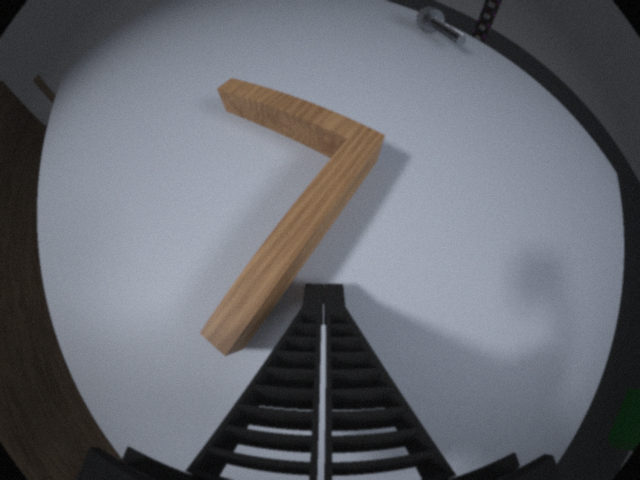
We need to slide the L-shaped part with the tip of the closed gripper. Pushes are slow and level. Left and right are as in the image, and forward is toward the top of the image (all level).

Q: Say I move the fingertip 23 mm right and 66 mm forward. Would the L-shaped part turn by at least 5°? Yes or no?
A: No
